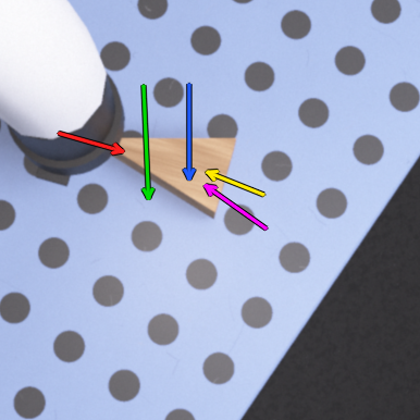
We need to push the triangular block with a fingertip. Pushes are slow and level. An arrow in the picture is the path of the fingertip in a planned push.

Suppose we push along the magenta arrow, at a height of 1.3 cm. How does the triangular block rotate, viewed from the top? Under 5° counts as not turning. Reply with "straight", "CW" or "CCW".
straight
